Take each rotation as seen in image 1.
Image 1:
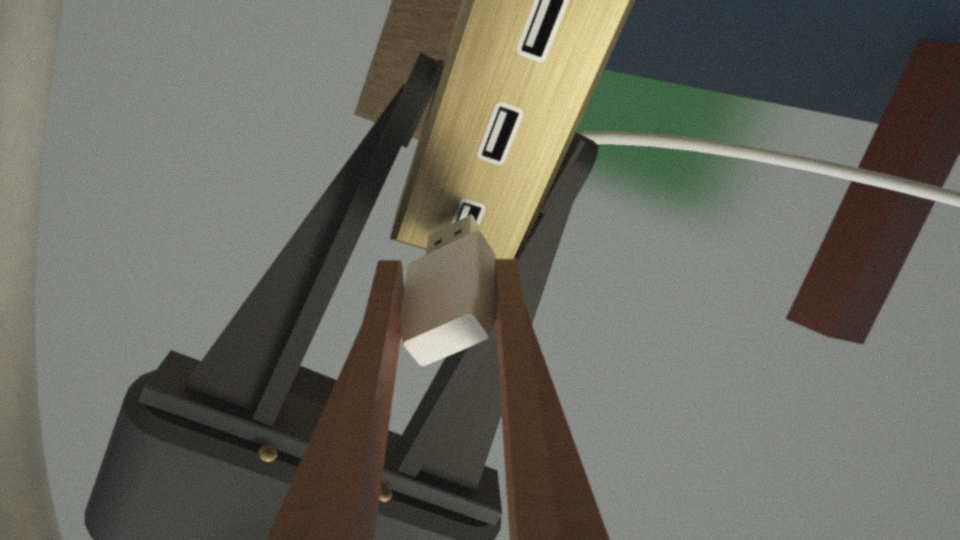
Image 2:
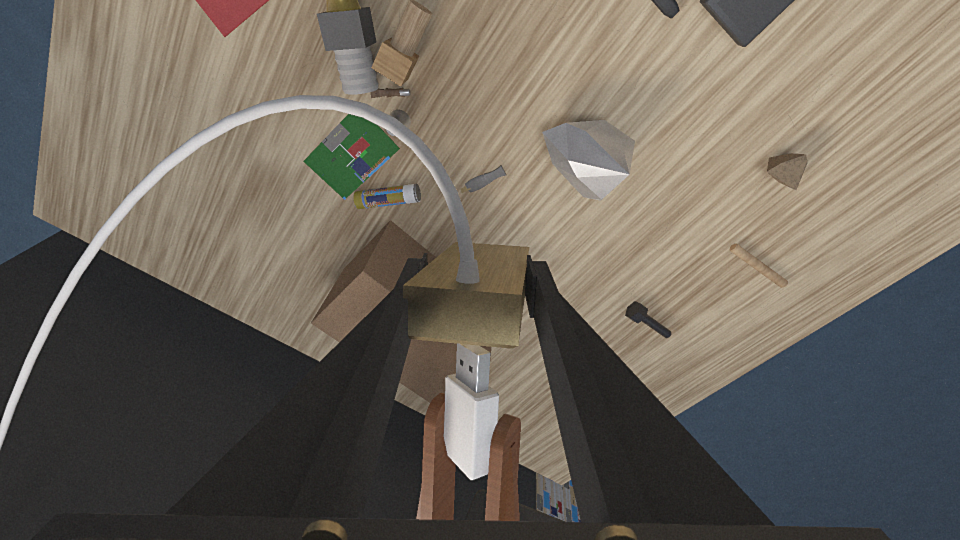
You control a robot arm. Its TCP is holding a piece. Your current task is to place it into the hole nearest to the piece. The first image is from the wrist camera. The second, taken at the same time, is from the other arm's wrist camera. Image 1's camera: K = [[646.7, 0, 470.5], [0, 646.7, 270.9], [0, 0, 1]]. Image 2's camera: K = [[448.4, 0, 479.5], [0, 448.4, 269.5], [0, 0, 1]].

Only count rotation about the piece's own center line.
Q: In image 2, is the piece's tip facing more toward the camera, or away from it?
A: Toward
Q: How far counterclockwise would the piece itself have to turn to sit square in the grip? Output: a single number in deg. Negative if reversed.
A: -29
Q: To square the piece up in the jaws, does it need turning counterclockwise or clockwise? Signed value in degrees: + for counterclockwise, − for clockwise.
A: -29
